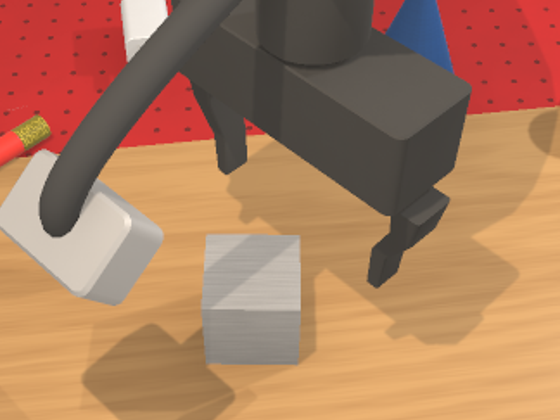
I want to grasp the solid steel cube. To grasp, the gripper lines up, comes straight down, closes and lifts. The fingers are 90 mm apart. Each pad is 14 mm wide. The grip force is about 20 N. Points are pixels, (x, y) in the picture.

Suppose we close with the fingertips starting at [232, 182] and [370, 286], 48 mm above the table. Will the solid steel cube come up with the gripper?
No.
